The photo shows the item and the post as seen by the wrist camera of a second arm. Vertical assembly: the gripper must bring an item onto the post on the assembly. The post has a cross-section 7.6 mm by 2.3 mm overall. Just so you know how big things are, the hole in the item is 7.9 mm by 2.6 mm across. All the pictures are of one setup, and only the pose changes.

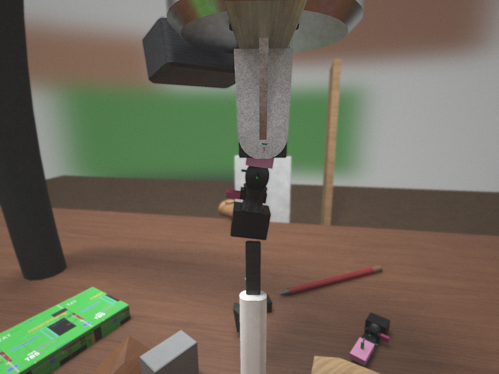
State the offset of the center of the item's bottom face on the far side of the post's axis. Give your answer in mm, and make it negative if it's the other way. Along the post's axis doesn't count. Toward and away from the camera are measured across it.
2
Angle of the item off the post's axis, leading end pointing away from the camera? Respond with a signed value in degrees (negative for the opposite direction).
5
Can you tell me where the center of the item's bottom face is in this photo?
(248, 232)

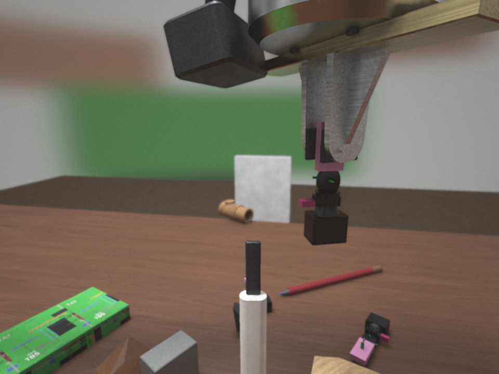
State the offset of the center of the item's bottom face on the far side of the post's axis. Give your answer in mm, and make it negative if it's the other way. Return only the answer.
5
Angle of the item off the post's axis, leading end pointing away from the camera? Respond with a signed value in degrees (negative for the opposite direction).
0
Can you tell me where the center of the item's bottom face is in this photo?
(324, 239)
